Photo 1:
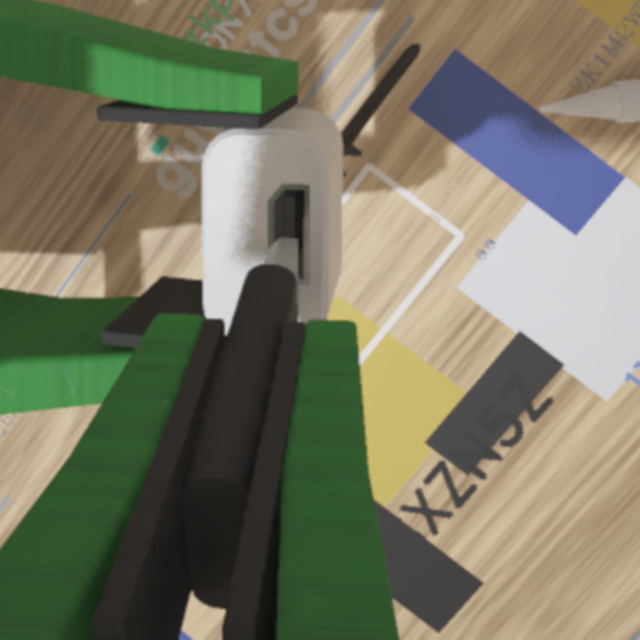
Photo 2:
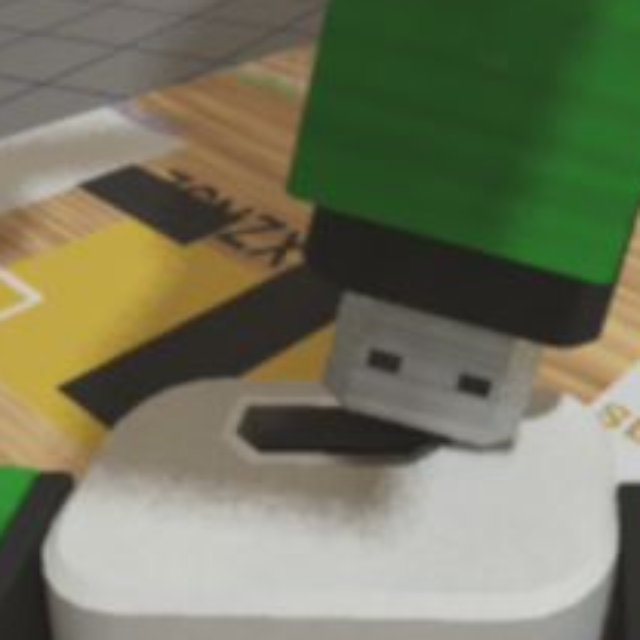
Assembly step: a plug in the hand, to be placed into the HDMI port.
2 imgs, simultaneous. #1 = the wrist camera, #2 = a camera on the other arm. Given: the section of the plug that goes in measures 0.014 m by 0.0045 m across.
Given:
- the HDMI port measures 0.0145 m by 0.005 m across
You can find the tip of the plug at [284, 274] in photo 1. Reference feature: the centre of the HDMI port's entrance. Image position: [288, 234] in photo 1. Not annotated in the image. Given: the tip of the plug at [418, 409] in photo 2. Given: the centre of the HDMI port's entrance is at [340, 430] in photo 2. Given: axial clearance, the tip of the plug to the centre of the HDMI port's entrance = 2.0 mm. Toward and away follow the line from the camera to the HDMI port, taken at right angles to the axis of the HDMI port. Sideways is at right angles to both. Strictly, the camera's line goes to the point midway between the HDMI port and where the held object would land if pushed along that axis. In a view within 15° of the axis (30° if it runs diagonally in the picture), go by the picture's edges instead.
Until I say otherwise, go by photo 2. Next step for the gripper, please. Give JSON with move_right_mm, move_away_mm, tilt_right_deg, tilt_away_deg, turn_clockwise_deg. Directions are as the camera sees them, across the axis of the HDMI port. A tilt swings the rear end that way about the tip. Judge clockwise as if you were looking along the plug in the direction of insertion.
{"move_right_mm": -5.4, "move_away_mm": 1.3, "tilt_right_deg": -15, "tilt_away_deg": -1, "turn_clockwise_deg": -2}
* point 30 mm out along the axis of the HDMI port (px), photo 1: [223, 355]
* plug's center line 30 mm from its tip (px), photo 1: [235, 481]
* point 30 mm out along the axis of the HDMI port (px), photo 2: [323, 20]
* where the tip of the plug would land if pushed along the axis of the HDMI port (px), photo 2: [419, 434]
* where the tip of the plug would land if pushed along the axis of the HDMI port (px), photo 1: [287, 268]
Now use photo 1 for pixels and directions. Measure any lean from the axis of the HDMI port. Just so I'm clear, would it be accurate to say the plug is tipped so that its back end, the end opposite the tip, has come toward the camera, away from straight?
No
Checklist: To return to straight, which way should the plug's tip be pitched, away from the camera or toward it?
The tip should be pitched 11.9° away from the camera.
